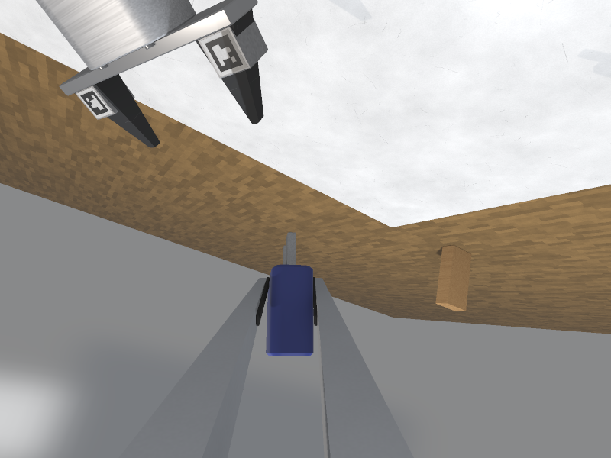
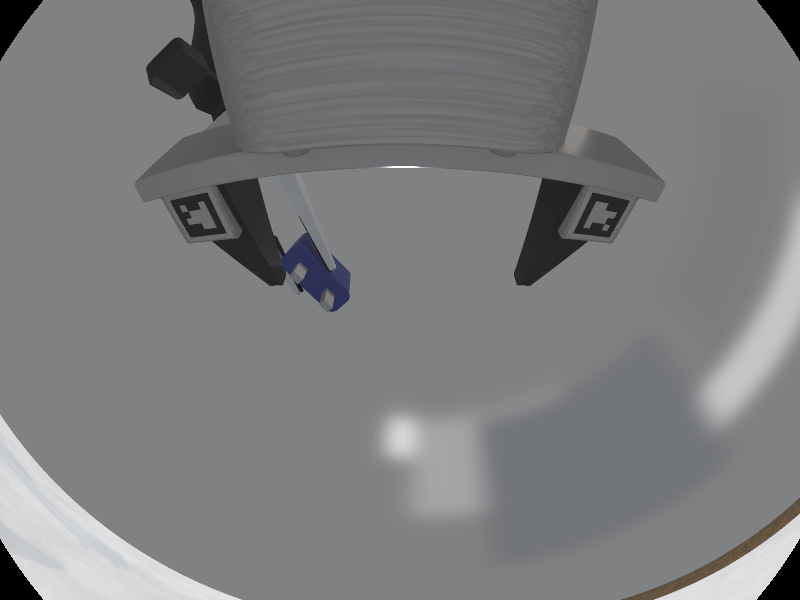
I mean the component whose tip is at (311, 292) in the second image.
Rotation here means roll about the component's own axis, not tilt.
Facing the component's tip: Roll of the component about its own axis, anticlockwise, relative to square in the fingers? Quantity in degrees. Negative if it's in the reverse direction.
8

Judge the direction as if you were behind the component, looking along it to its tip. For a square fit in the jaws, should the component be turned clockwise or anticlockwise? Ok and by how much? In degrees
Anticlockwise, 8°

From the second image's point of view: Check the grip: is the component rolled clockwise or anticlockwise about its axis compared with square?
Anticlockwise

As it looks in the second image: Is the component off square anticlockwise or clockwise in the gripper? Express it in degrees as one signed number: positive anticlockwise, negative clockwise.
8
